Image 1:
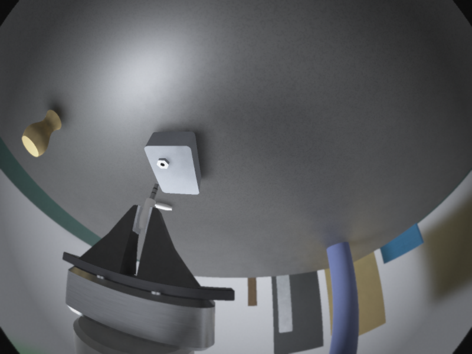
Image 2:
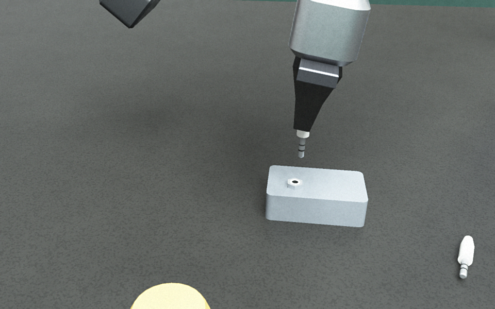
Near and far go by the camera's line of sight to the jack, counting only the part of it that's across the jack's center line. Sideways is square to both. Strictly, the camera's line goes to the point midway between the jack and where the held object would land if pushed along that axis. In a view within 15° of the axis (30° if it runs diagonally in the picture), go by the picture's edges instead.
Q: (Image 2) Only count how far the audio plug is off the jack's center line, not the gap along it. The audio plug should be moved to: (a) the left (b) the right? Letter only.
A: a
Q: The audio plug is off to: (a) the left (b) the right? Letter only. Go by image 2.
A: b
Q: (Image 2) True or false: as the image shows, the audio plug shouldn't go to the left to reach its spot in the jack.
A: False
